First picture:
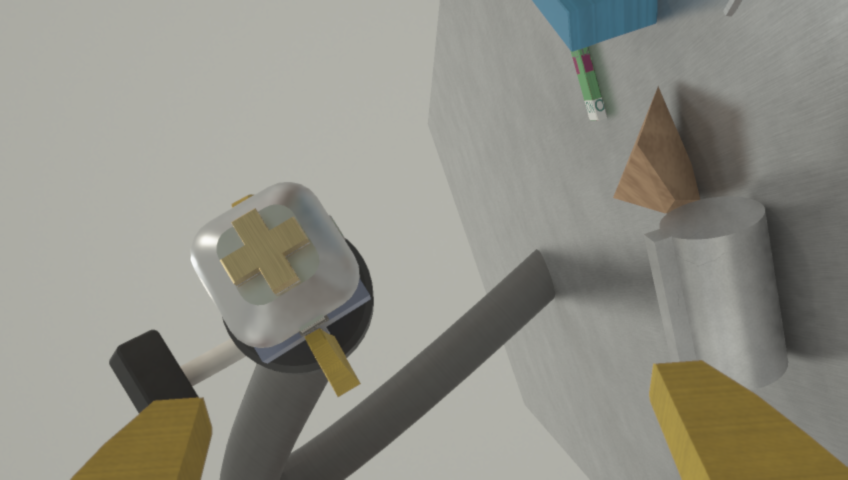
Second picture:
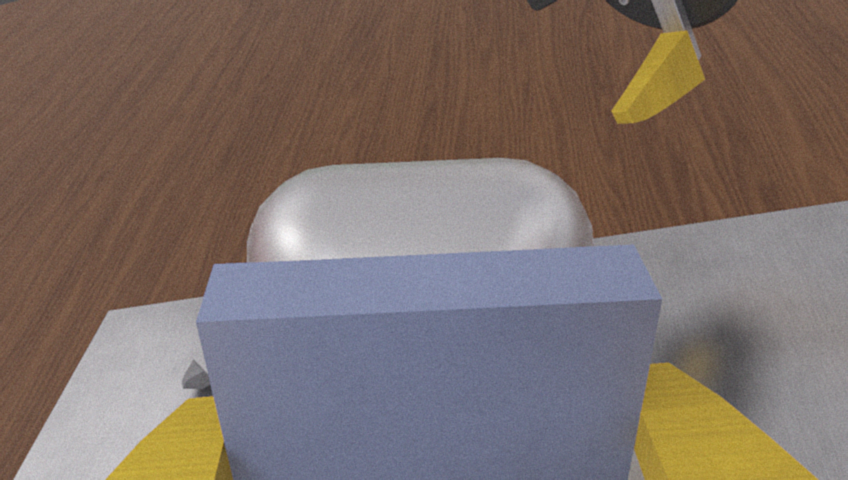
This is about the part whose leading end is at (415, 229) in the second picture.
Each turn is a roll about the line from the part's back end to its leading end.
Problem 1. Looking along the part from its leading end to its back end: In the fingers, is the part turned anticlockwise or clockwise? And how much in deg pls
anticlockwise, 2°
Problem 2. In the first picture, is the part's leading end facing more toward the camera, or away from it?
toward
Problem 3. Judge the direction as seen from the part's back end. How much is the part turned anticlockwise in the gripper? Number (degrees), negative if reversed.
-2
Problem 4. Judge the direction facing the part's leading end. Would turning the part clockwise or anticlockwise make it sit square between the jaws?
clockwise
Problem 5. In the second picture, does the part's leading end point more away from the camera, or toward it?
away
